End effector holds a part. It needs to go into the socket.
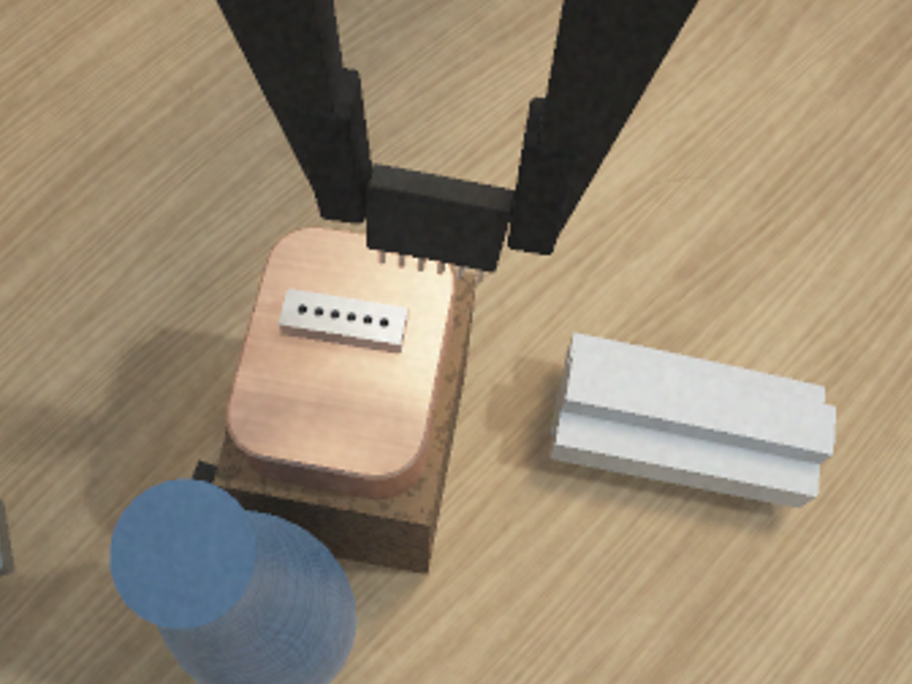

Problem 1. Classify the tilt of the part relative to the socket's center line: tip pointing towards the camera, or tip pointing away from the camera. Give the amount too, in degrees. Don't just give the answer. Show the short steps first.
Tip at (430, 270)
20 mm back along its center line: (438, 215)
If it were straight, that would be at (431, 212)
The difference has a component of 2.6 px towards the camera
At about 5.4 px/mm, that's 2.6 / 5.4 = 0.5 mm
Its top leans asin(0.5 / 20) = 1° that way, so its tip points away from the camera
So: Away, 1 degree
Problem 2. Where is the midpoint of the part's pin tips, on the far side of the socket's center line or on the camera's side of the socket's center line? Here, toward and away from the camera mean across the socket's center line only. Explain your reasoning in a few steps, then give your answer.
Tip at (430, 270), socket at (342, 315)
Gap along the axis ≈ 30.2 mm
Pushed straight in, it lands at (429, 337)
Its miss has a component of 28.8 px towards the camera
Scale that way ≈ 4.41 px/mm
Offset = 28.8 / 4.41 = 6.5 mm
So: Camera's side
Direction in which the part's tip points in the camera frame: [-0.07, 0.25, 0.97]
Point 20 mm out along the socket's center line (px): (335, 272)
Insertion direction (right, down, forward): [-0.02, 0.27, 0.96]
